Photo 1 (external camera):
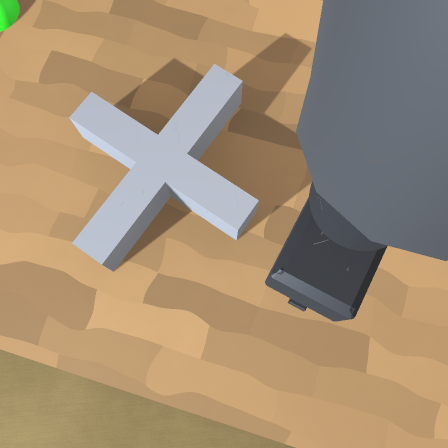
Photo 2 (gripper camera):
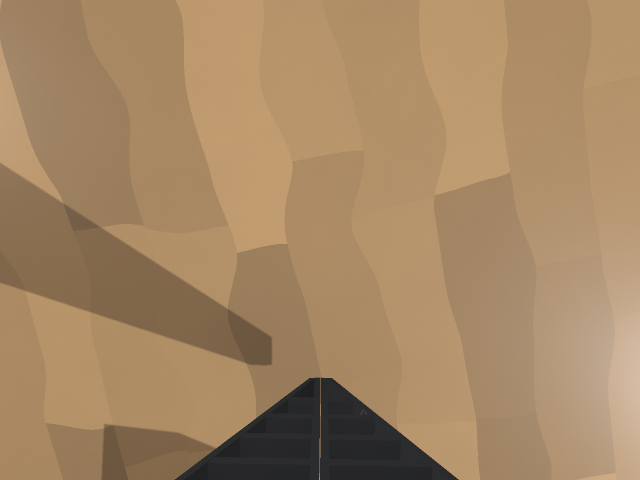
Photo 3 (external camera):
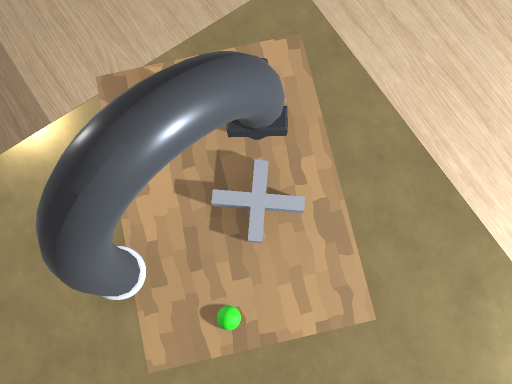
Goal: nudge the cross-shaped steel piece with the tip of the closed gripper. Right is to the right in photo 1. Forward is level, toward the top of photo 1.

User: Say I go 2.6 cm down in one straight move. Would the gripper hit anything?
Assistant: Yes.
